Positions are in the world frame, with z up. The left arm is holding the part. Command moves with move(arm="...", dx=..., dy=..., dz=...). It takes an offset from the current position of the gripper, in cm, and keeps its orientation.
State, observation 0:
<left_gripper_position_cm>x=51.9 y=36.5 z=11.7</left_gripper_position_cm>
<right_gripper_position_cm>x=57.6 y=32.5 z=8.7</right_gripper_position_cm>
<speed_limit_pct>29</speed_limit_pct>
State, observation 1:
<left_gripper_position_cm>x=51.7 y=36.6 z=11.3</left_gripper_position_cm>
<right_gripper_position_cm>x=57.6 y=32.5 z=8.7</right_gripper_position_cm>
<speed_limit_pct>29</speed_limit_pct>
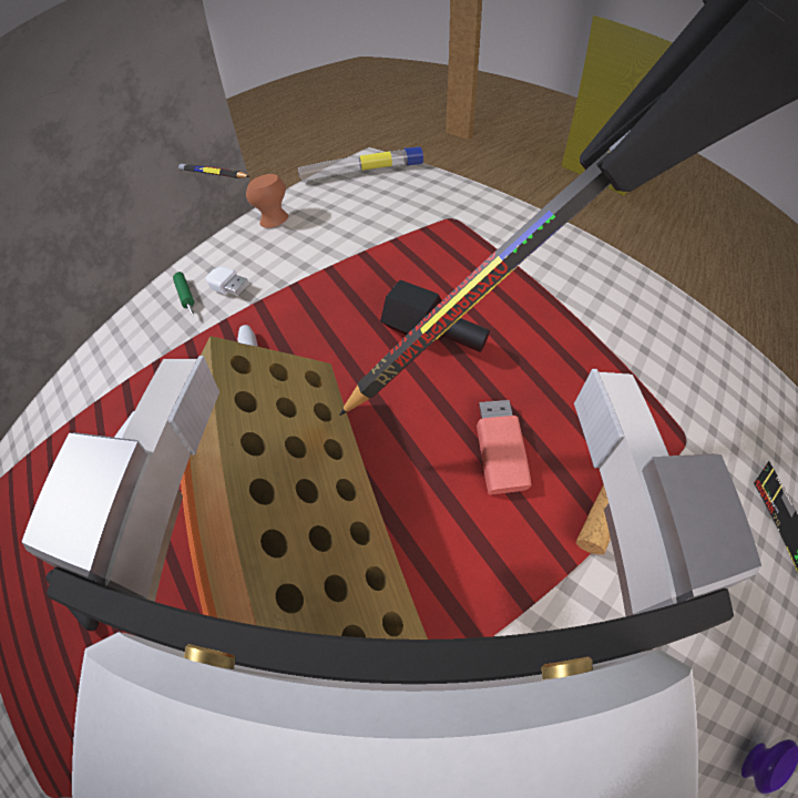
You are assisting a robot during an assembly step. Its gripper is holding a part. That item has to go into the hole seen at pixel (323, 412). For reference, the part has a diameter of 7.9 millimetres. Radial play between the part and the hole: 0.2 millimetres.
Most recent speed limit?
29%
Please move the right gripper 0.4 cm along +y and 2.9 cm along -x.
move(arm="right", dx=-2.9, dy=0.4, dz=0.0)
